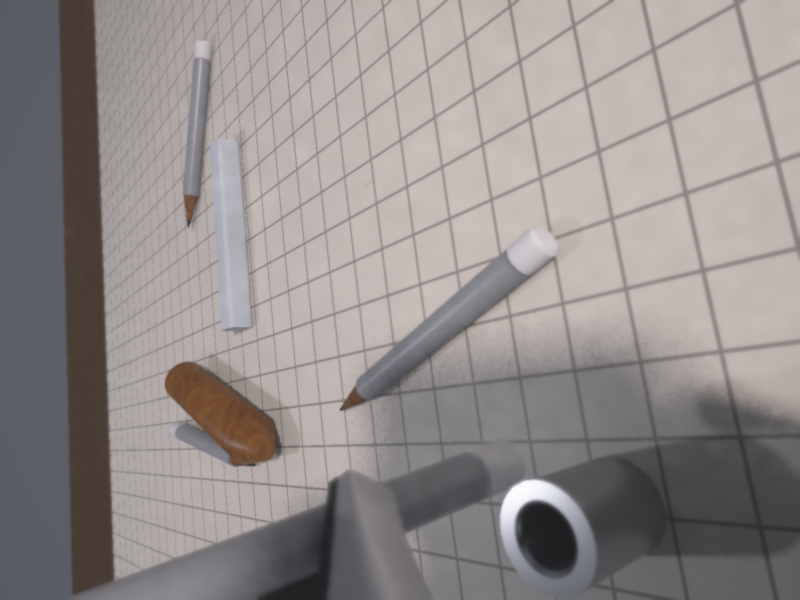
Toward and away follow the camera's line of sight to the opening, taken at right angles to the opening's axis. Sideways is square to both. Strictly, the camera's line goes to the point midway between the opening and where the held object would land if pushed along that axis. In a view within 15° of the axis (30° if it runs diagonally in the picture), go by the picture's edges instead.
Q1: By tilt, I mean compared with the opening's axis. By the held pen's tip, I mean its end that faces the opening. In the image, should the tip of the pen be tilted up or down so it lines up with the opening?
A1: down
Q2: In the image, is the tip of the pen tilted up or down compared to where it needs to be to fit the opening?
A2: up
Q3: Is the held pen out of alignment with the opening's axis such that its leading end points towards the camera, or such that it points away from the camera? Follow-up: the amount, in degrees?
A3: towards, 15 degrees
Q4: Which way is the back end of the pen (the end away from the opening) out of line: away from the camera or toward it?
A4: Away from the camera
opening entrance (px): (544, 538)
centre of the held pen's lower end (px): (512, 460)
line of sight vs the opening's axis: 40 degrees
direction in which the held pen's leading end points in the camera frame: [0.86, -0.16, 0.49]
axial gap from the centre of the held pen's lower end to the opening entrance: 3 mm
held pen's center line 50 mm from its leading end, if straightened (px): (258, 531)
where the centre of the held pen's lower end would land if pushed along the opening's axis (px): (522, 457)
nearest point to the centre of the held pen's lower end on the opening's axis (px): (535, 542)
